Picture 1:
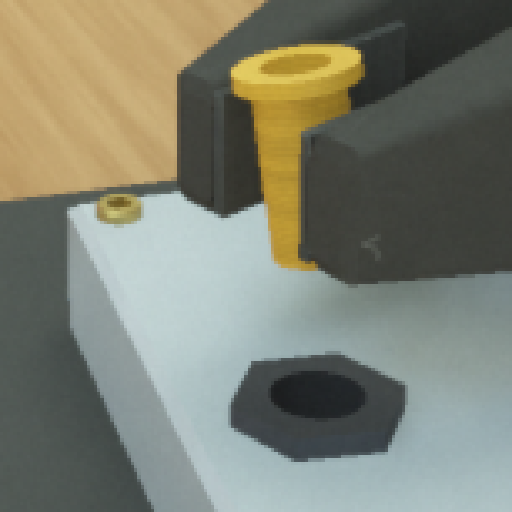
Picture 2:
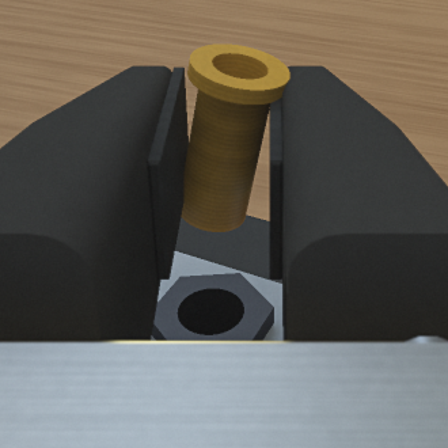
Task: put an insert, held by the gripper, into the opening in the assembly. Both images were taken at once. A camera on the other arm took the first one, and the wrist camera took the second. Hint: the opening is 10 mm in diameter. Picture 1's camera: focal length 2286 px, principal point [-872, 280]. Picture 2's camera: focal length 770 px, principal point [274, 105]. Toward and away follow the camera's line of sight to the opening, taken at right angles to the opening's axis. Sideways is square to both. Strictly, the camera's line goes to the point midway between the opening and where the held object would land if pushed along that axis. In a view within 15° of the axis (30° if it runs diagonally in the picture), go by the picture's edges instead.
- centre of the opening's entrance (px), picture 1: [317, 394]
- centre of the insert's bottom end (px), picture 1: [319, 253]
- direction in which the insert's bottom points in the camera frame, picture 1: [0.27, 0.92, 0.29]
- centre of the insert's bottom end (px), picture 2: [212, 210]
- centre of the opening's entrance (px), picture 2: [211, 310]
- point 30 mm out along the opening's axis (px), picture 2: [202, 137]
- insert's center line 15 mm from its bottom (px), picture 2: [230, 117]
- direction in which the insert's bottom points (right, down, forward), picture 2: [-0.19, 0.87, 0.45]
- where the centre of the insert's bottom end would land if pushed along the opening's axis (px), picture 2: [216, 311]
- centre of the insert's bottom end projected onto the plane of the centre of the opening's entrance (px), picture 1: [313, 390]
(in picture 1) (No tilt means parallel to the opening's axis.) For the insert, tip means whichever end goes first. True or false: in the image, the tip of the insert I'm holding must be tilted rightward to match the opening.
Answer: False
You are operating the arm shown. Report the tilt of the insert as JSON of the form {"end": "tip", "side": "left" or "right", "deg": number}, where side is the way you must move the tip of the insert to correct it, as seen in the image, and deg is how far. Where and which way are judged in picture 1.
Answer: {"end": "tip", "side": "left", "deg": 7.7}
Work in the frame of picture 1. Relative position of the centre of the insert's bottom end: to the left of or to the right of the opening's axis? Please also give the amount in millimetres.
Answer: 0 mm
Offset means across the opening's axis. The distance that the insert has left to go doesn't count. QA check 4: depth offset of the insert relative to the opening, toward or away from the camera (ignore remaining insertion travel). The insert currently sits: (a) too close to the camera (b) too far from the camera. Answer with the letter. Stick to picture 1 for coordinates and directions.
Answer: b
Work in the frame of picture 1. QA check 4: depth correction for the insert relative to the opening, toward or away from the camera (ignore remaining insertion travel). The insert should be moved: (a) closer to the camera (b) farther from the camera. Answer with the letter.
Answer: a
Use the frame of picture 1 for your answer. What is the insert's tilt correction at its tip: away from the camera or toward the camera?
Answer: The tip needs 8.2° away from the camera.
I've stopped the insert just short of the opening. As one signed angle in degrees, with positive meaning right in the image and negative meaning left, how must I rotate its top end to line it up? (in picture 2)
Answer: -11.2°
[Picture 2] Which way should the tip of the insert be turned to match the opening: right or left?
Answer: Right
